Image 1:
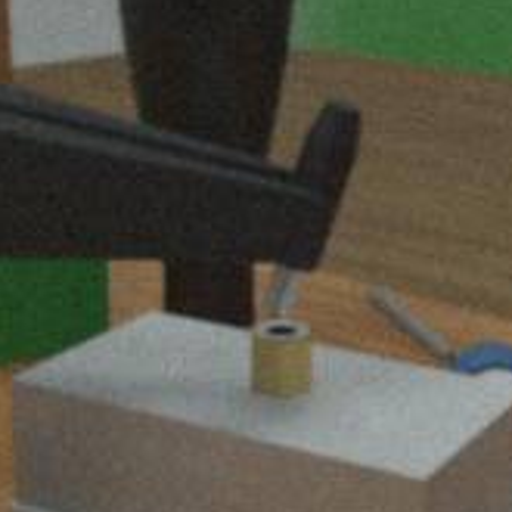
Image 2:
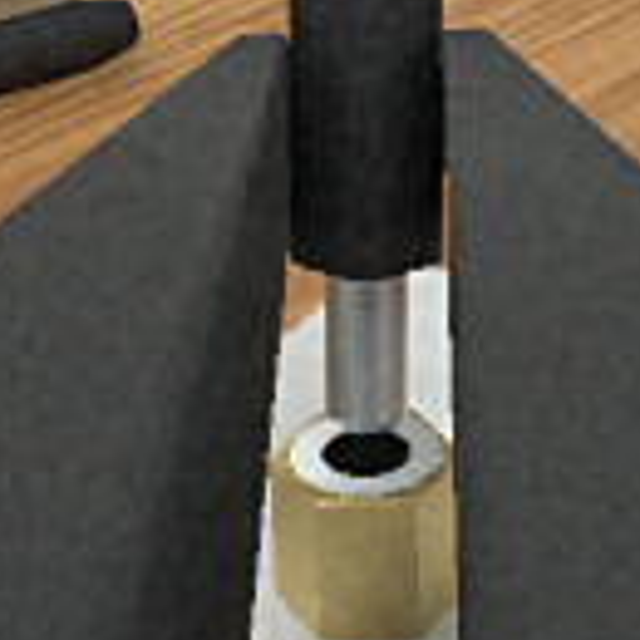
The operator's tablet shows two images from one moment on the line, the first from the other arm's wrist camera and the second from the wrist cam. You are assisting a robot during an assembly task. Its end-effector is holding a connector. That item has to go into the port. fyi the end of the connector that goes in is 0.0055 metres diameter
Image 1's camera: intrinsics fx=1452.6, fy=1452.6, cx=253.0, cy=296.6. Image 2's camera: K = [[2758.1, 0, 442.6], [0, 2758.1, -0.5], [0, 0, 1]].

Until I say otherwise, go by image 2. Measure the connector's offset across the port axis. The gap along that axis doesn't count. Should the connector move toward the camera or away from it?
away
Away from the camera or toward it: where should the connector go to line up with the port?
Away from it
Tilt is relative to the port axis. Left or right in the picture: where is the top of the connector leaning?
Right
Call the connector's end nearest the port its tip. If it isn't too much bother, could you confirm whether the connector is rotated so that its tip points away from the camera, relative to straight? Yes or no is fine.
No
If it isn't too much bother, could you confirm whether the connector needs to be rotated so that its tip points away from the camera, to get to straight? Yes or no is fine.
Yes
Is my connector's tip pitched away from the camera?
No.
